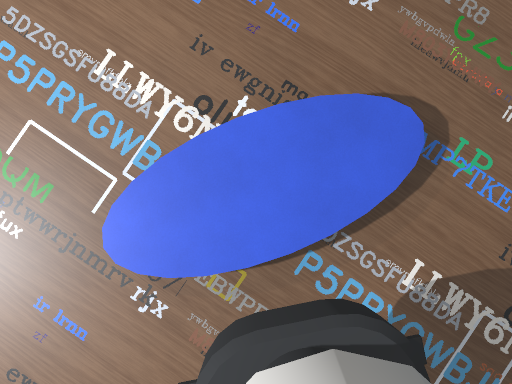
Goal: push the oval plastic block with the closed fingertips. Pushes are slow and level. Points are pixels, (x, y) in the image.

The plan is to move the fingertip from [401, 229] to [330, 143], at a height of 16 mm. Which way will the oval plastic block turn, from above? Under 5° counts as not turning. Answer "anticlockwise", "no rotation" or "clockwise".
anticlockwise
